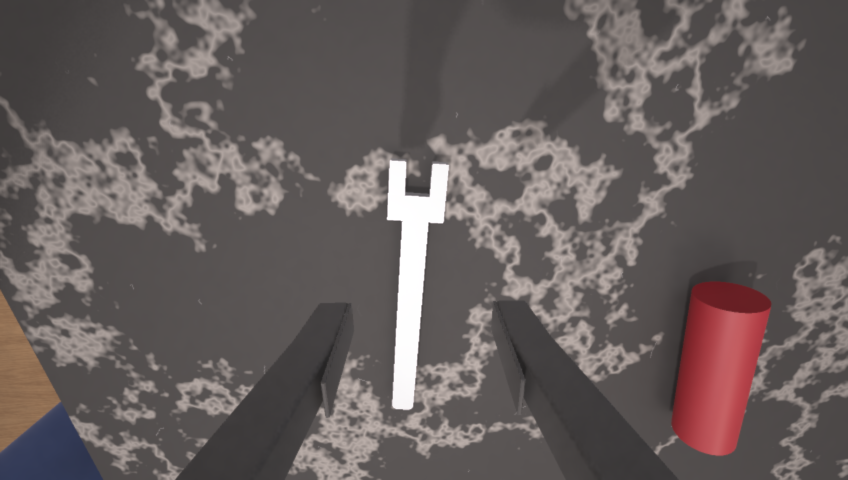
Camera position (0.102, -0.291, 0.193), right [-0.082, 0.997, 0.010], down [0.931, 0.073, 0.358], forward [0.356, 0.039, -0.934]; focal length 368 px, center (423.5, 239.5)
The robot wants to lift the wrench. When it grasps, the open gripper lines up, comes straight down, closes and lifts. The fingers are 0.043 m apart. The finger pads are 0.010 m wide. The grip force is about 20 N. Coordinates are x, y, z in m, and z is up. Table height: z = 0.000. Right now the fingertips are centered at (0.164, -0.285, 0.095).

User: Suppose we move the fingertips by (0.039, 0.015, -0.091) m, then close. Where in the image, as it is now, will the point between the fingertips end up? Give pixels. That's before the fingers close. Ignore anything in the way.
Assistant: (442, 289)

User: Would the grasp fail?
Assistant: Yes.

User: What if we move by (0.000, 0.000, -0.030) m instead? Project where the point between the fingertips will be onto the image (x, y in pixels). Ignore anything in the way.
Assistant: (422, 271)

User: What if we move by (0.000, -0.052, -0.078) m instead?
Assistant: (318, 224)

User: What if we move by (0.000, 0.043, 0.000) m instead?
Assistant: (559, 324)

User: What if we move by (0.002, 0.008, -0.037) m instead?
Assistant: (442, 271)

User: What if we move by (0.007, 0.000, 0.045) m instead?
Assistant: (421, 466)

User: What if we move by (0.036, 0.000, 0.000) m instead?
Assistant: (414, 404)

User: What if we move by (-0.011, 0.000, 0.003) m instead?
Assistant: (425, 289)

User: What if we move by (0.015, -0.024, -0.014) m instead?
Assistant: (351, 326)
